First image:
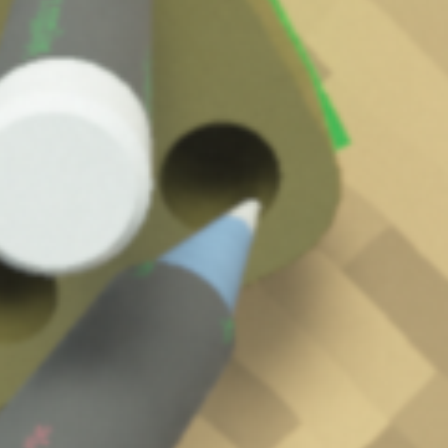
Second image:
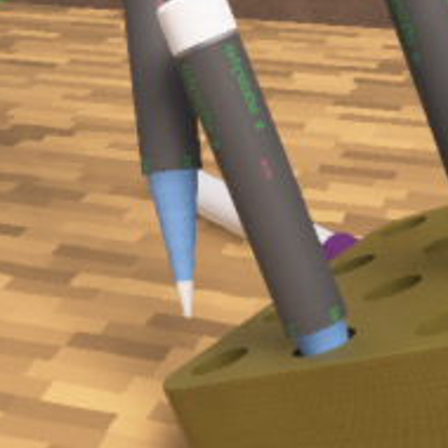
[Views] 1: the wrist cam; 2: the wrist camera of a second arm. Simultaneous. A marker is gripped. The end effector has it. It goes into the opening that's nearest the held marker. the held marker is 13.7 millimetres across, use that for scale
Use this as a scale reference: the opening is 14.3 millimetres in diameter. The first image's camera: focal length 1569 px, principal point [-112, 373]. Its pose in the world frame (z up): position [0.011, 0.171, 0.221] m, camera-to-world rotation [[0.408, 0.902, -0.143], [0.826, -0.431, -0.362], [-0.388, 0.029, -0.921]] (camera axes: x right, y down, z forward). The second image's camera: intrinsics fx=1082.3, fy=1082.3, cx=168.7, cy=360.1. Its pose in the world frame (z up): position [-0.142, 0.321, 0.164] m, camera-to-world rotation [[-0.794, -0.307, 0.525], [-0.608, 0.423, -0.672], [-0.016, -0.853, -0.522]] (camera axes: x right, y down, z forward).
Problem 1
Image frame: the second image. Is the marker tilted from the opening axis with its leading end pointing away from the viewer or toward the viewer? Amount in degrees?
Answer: 5.7° toward
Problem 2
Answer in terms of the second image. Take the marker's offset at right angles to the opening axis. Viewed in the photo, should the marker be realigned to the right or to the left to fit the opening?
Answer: Right
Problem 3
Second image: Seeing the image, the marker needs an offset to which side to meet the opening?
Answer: The right
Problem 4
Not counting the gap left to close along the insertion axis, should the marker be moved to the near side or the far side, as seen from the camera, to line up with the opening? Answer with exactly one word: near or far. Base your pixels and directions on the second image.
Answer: far
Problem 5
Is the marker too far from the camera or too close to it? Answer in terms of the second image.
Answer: Too close to the camera, by 2.2 mm.
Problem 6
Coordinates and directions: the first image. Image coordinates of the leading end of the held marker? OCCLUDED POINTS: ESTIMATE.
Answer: [252, 206]
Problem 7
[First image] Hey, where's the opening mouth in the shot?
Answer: [219, 178]
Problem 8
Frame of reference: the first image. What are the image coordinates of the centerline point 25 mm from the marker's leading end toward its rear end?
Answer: [187, 296]
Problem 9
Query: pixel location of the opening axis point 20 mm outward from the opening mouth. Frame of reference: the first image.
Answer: [226, 242]
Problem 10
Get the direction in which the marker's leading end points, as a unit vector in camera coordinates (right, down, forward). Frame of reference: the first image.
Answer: [0.44, -0.44, 0.78]
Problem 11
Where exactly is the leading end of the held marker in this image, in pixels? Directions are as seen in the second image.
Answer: [188, 317]
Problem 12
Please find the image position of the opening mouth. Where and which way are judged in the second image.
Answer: [219, 361]
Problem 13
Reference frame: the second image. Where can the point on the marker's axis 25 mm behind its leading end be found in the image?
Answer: [176, 206]
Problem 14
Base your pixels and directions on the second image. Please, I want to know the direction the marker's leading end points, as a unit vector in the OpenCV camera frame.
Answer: [0.11, 0.99, 0.12]
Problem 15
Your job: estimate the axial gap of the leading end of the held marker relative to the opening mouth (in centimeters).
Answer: 1.28
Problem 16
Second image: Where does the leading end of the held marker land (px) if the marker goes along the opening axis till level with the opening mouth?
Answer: [209, 367]
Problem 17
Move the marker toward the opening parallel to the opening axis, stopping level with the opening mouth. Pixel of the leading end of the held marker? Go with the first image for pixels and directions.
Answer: [246, 167]
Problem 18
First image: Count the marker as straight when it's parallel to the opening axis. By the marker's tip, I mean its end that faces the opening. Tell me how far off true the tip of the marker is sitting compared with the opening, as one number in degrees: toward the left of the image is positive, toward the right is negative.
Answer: -17.4°
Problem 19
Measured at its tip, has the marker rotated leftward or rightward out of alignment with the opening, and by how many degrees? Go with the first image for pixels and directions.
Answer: Rightward, 17.4°
